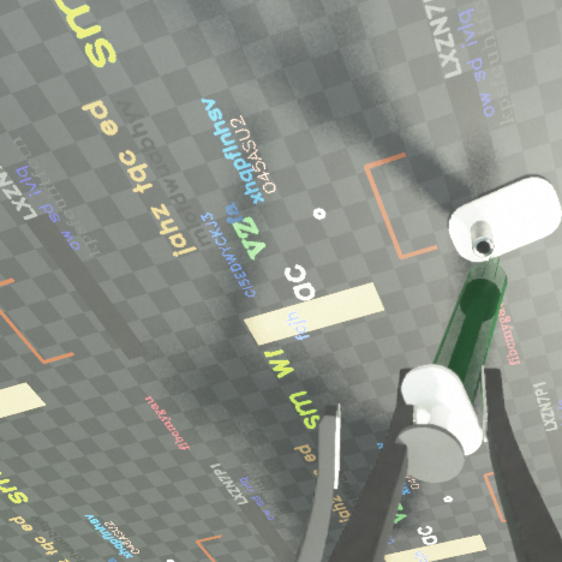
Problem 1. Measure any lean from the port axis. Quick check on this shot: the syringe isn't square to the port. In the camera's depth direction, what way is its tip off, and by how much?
Away from the camera, 4°
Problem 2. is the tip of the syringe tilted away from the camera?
yes
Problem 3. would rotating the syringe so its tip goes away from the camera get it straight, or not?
no
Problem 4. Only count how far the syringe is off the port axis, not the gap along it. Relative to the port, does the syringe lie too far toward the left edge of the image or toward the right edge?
It lies too far toward the right edge.
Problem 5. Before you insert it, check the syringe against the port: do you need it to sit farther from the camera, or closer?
Closer
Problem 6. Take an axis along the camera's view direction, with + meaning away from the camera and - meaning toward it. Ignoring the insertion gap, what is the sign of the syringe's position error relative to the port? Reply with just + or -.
+
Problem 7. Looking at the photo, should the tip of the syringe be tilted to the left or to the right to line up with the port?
To the left.
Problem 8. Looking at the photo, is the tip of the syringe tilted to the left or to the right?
To the right.
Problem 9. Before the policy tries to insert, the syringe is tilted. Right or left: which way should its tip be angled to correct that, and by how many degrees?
Left, 12 degrees
